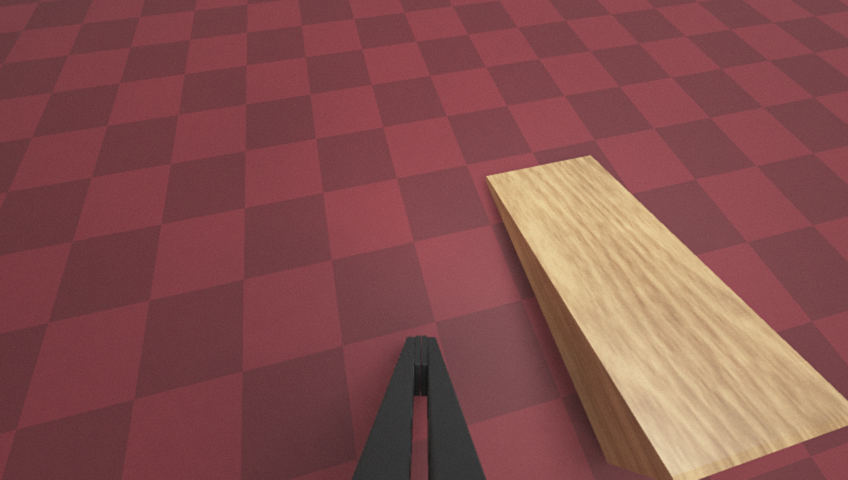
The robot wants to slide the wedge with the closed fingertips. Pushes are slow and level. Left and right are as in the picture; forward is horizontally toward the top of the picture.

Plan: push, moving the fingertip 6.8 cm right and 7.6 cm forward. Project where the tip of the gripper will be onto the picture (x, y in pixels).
(568, 178)

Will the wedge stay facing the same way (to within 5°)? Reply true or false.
false

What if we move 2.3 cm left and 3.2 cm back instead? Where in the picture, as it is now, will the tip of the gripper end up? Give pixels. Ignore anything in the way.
(343, 460)

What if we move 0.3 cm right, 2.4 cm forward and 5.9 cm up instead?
(438, 195)
